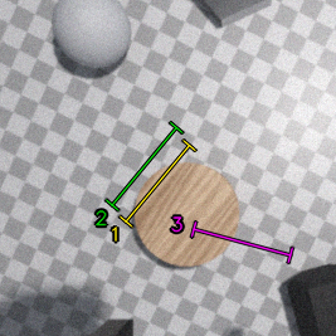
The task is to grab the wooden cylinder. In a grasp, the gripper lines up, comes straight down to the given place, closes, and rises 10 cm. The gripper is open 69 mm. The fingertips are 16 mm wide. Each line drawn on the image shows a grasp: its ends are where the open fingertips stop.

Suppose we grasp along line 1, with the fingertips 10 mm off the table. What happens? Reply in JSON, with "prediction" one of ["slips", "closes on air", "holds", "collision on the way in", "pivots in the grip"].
{"prediction": "slips"}
